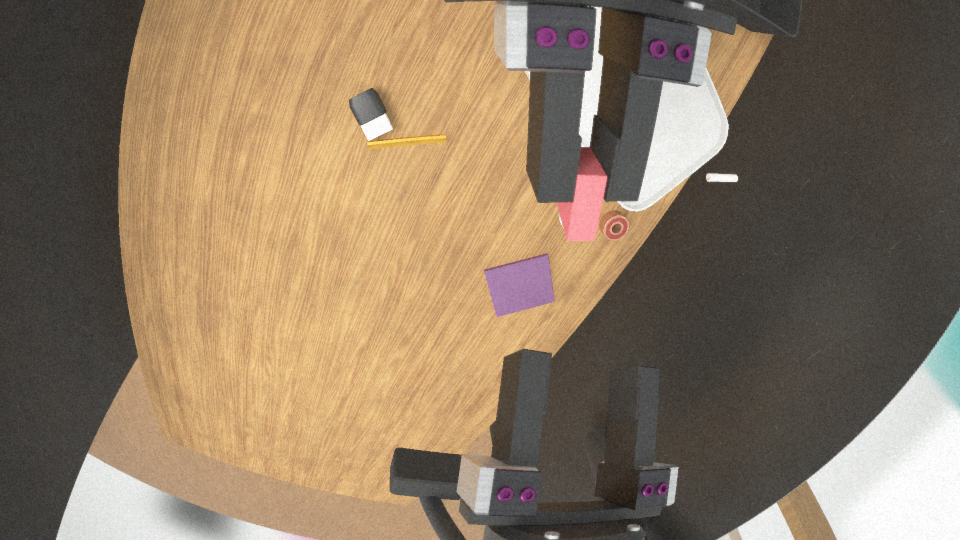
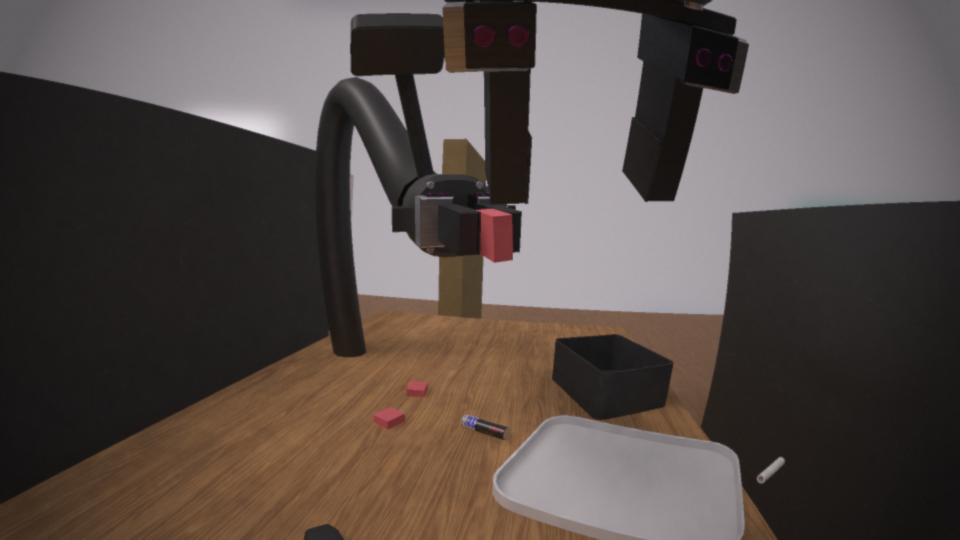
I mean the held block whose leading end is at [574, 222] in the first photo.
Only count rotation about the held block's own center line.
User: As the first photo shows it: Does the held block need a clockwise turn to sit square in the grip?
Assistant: no
